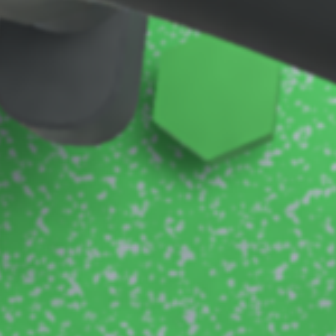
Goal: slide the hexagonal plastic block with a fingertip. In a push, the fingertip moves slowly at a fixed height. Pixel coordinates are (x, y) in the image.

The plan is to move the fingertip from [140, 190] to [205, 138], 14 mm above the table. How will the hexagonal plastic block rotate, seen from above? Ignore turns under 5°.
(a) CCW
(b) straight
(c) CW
a
